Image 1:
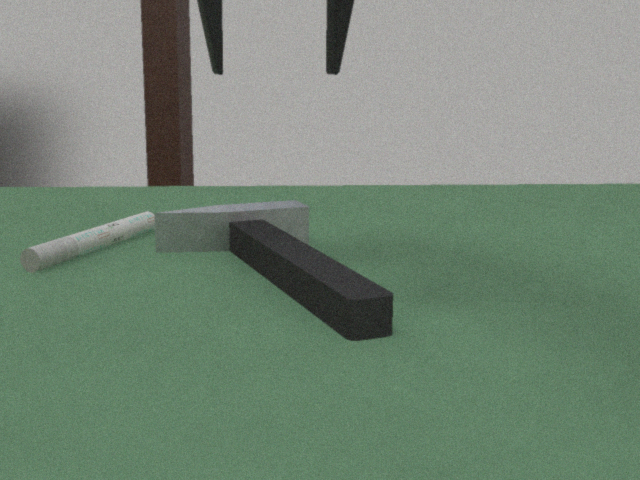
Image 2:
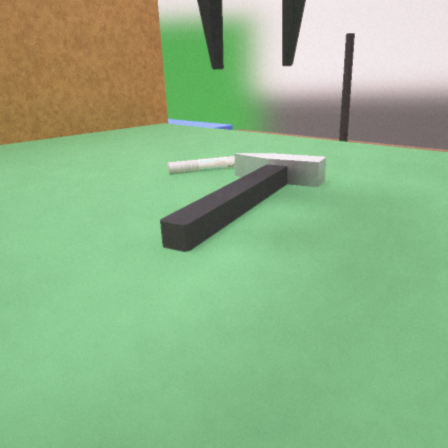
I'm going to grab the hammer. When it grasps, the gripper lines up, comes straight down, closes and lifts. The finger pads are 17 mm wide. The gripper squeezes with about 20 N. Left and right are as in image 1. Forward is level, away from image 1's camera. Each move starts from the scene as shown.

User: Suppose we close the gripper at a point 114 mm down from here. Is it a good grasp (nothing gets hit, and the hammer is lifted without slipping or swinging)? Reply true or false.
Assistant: false

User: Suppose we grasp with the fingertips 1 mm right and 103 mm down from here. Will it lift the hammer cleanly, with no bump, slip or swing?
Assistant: No.

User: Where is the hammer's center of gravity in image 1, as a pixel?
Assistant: (250, 230)

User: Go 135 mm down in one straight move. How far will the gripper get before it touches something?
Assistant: About 130 mm
